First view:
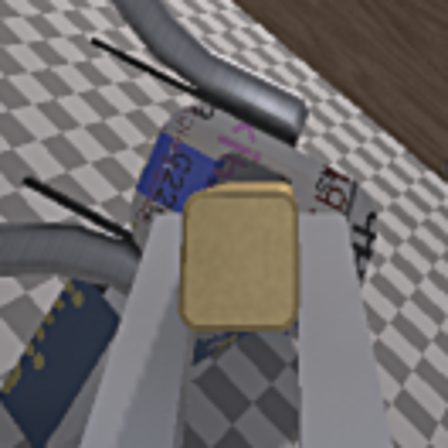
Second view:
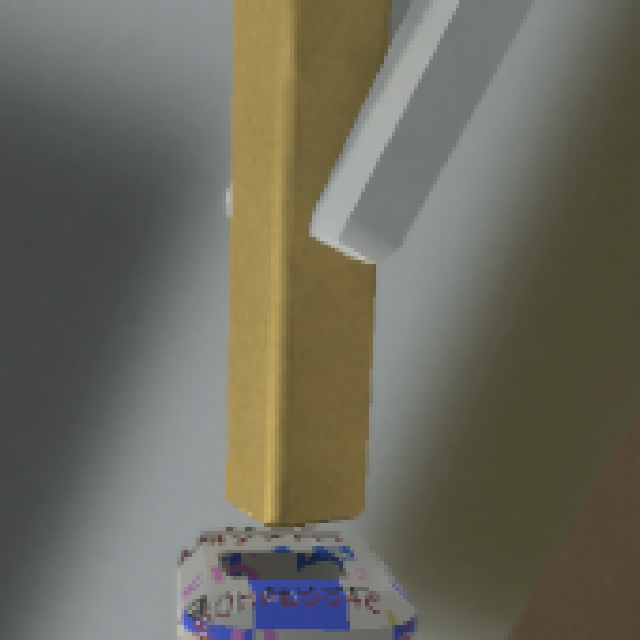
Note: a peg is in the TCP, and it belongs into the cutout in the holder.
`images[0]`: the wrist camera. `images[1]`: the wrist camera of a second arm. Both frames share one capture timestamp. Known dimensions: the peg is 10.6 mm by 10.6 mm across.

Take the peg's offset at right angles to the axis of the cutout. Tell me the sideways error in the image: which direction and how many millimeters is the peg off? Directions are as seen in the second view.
Right, 0.8 mm
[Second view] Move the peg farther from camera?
No
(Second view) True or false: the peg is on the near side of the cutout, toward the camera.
False
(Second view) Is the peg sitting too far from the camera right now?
Yes
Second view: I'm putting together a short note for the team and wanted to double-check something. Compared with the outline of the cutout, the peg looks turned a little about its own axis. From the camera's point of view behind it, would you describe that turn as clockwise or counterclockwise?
Counterclockwise
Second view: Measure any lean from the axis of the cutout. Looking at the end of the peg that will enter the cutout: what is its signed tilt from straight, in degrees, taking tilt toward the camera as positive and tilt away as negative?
-7.0°
